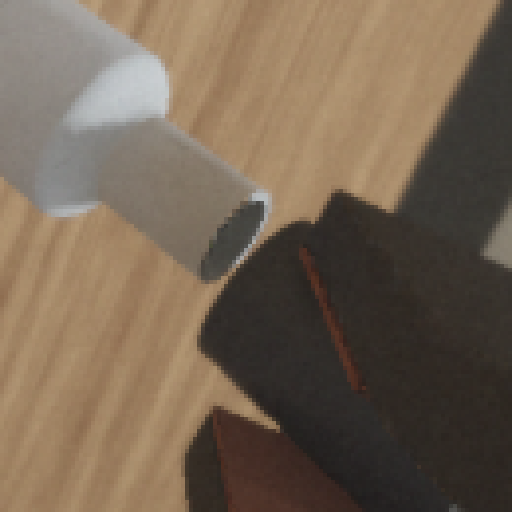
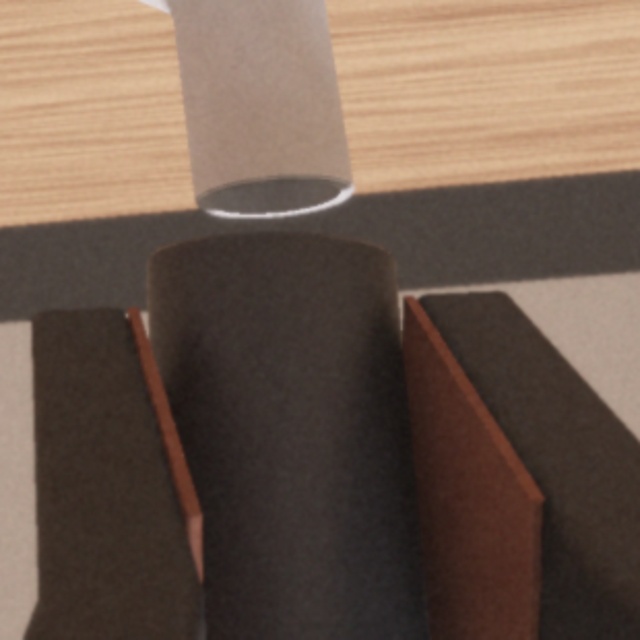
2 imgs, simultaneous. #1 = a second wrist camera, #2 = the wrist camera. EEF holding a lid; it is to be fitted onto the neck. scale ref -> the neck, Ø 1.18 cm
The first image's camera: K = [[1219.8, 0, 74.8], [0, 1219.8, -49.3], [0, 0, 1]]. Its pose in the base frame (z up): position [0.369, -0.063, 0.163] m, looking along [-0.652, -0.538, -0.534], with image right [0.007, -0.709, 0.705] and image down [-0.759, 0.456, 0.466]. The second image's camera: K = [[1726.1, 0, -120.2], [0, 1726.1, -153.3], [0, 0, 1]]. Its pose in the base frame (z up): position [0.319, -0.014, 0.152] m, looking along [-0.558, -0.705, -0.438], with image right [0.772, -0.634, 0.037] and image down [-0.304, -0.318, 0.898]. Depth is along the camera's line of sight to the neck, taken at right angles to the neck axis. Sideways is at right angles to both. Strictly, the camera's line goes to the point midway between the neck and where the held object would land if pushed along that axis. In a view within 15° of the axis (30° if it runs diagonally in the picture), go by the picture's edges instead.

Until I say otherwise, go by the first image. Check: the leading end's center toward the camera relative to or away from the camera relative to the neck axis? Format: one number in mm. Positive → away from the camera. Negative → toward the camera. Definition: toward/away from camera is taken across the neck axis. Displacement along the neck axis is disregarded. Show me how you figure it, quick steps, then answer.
The first image: leading end at (254, 284), neck at (236, 238)
The second image: leading end at (269, 259), neck at (274, 198)
Let g be the gap along the axis, d the offset away from the first image's camera, and s the offset downward in the first image
s ≈ 2.7 mm
In the first image it looks 4.1 mm out along the axis: 0.95 g + 0.32 d = 4.1
In the second image it looks -1.0 mm across the axis (right is positive): -0.54 d - 0.84 s = -1.0
Solving: g = 5.1 mm, d = -2.3 mm
Answer: -2.3

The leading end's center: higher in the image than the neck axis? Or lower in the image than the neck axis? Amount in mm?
Lower, 2.7 mm
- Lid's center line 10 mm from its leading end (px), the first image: (330, 353)
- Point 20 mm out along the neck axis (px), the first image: (395, 359)
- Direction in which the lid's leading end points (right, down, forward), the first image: [-0.67, -0.53, 0.52]
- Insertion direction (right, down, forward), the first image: [-0.71, -0.47, 0.53]
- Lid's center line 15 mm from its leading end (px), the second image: (282, 481)
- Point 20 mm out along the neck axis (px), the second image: (314, 482)
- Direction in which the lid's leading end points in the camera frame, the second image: [0.04, -0.90, 0.44]
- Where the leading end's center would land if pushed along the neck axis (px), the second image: (259, 188)
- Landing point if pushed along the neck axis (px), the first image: (215, 254)
